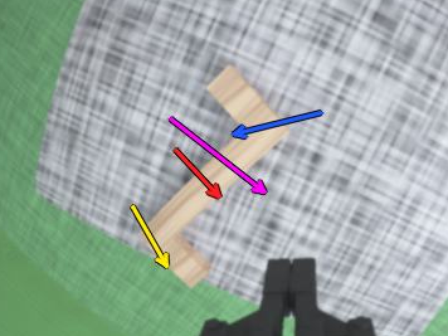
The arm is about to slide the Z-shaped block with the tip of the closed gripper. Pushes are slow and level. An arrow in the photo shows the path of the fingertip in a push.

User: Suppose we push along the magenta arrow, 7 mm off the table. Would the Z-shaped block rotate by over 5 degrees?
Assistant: Yes.
